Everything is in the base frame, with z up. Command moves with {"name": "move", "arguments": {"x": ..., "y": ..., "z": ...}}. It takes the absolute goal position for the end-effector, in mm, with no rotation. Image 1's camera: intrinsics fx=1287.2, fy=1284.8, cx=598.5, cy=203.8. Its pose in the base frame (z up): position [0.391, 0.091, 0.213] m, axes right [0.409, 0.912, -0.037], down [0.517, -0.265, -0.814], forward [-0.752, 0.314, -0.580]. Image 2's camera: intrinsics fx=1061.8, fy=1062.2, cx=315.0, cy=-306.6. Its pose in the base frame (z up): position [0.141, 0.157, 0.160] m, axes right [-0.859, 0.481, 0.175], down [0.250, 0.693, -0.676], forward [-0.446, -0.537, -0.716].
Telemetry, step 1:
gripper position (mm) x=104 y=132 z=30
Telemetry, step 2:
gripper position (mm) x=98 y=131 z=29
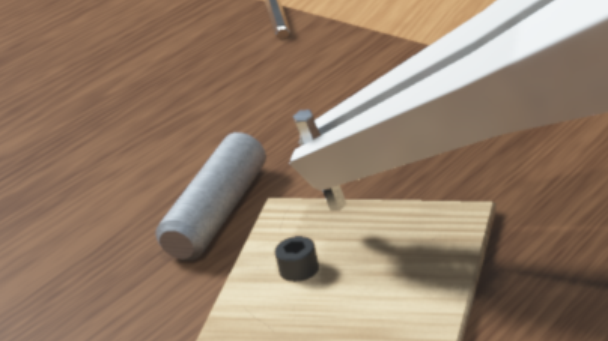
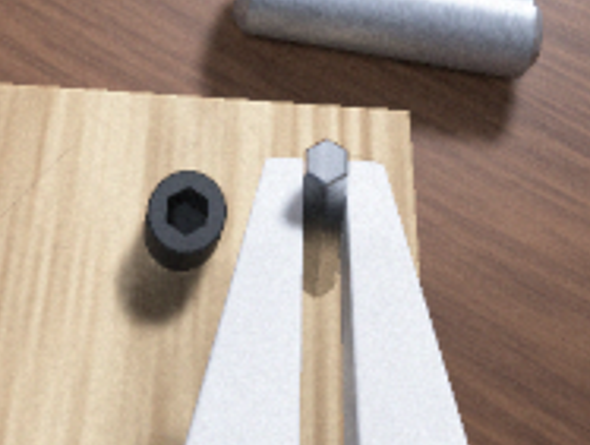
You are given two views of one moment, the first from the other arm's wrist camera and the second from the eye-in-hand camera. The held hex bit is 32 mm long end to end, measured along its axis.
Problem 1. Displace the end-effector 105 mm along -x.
{"name": "move", "arguments": {"x": -7, "y": 131, "z": 29}}

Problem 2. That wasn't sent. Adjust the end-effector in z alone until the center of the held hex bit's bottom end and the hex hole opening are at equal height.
{"name": "move", "arguments": {"x": 98, "y": 131, "z": 28}}

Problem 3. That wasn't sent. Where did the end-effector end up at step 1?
x=104 y=132 z=30
